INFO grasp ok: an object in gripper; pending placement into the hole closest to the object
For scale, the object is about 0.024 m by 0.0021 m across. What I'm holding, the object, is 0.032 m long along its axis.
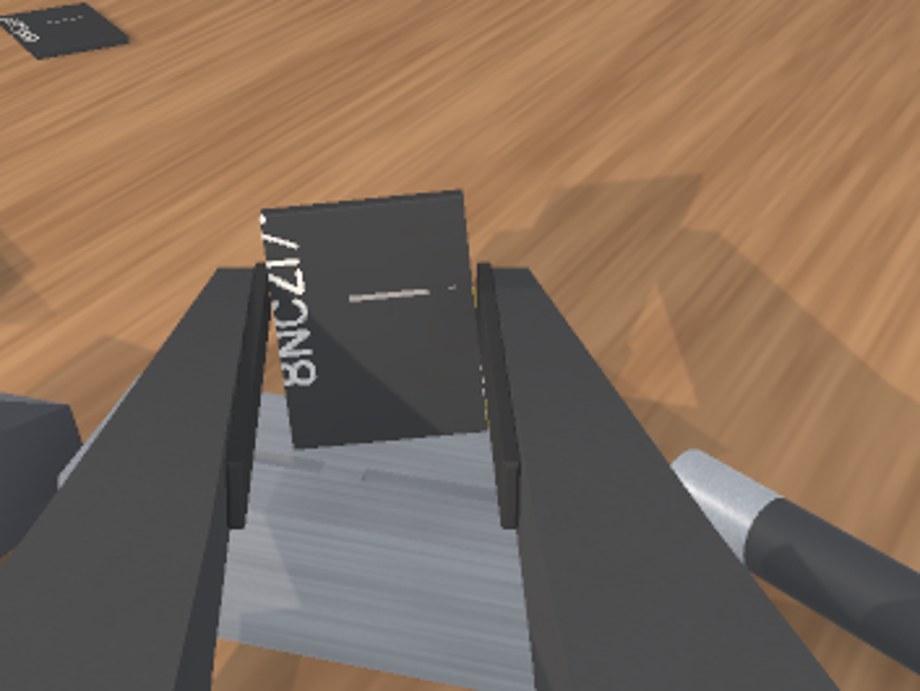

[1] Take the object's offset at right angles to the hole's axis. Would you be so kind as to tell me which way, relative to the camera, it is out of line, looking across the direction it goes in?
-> Away from the camera
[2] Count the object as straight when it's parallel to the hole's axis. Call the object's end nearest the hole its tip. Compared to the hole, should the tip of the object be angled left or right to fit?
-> Left.
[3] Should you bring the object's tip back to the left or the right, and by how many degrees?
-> The left, 6°
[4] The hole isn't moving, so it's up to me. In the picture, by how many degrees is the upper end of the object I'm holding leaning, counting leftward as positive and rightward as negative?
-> 6°
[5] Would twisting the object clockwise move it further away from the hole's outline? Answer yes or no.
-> No
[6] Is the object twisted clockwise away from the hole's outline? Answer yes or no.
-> No
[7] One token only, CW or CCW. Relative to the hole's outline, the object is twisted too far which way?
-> CCW
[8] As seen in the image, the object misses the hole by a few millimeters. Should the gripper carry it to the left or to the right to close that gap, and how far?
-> To the right, 8.6 mm
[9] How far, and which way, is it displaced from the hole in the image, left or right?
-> 8.6 mm left
